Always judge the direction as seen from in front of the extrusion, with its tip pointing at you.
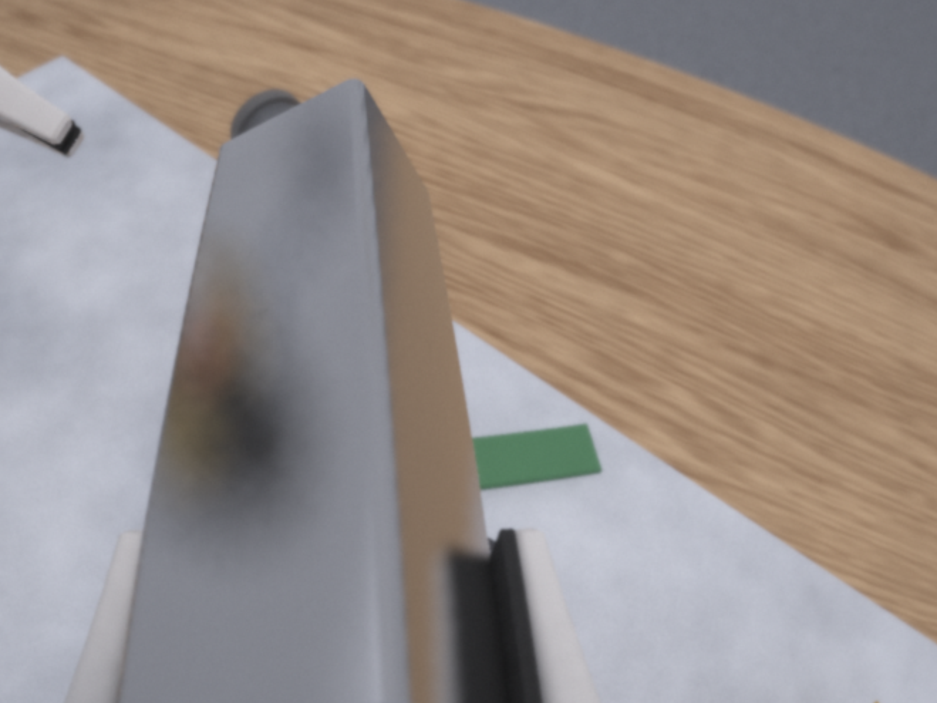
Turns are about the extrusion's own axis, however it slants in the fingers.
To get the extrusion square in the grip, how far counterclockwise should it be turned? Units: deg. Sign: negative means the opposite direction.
29
